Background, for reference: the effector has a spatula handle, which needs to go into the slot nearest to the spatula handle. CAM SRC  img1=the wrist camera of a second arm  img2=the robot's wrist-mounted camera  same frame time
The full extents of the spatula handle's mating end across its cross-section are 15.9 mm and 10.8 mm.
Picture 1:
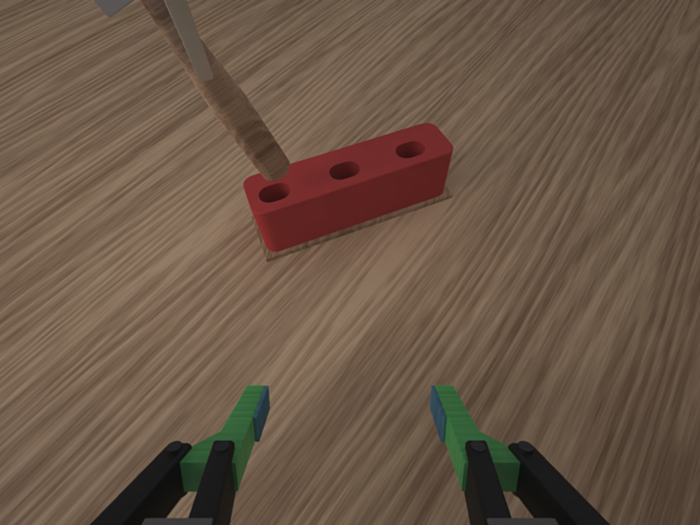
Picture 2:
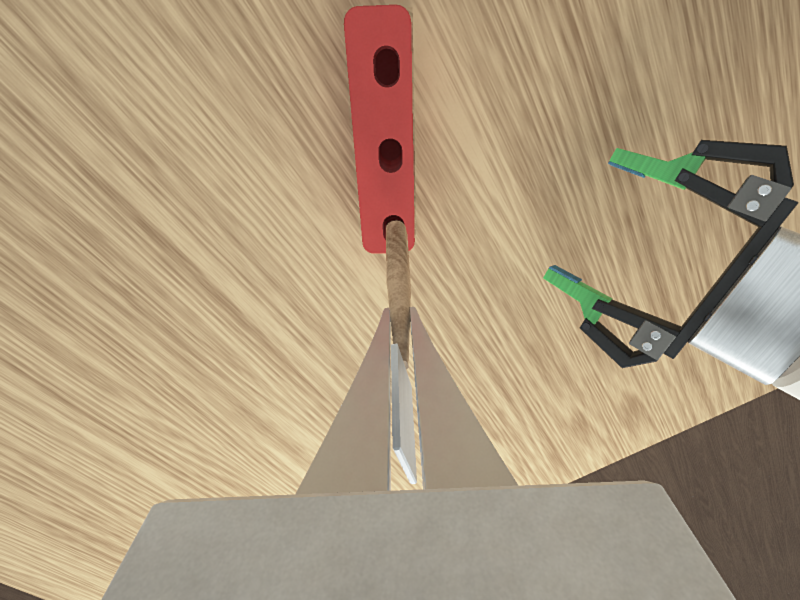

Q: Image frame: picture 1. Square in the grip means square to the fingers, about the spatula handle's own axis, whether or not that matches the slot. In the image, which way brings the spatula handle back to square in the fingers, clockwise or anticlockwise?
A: clockwise
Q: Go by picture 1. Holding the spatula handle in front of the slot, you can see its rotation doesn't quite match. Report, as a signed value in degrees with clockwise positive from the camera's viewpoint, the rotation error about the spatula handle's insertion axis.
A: -10 degrees
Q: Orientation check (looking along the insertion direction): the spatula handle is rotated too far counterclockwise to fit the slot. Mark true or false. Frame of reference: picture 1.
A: True
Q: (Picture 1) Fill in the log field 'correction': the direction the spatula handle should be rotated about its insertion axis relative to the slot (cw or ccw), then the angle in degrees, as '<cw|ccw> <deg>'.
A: cw 10
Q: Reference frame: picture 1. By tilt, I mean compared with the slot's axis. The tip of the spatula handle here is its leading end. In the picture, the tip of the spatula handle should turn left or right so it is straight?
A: left
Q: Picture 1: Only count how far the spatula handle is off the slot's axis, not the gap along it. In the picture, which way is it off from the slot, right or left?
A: right
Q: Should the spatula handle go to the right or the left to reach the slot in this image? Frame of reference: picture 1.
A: The left
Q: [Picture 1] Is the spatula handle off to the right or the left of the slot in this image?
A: The right
